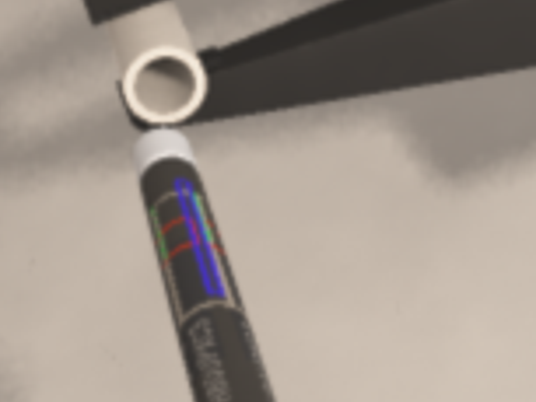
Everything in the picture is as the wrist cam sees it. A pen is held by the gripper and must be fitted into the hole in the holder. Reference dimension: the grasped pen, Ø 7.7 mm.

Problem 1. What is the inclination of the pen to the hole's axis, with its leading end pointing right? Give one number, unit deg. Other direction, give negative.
0
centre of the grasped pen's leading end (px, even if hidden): [160, 152]
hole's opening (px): [164, 85]
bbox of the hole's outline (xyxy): [133, 56, 196, 114]
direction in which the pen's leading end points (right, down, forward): [-0.17, -0.47, 0.87]
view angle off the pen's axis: 26°
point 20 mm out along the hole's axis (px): [184, 141]
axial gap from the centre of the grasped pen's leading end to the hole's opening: 22 mm
